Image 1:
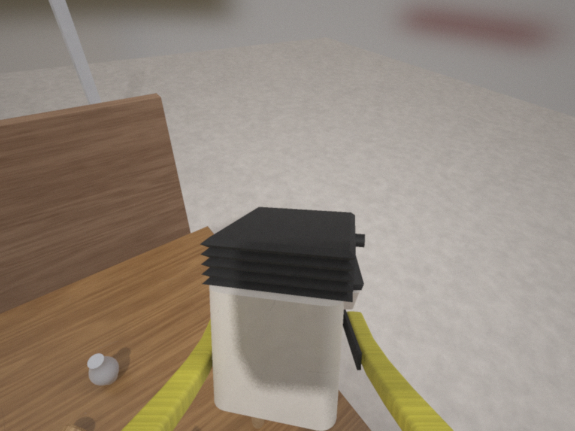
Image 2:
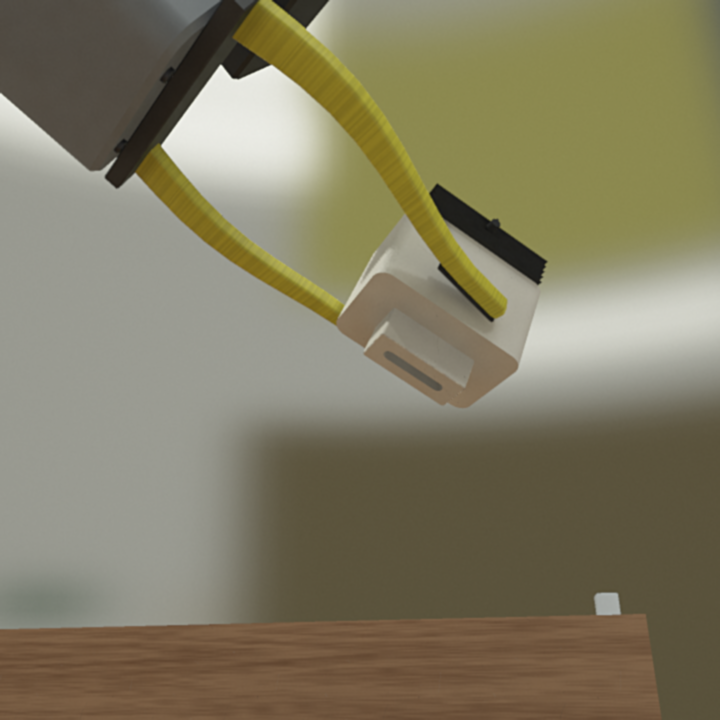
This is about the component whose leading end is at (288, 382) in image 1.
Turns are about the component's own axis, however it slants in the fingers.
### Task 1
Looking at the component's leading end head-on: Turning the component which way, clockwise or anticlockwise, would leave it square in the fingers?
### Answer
Clockwise
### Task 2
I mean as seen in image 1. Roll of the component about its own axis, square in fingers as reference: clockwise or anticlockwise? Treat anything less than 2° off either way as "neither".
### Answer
Clockwise
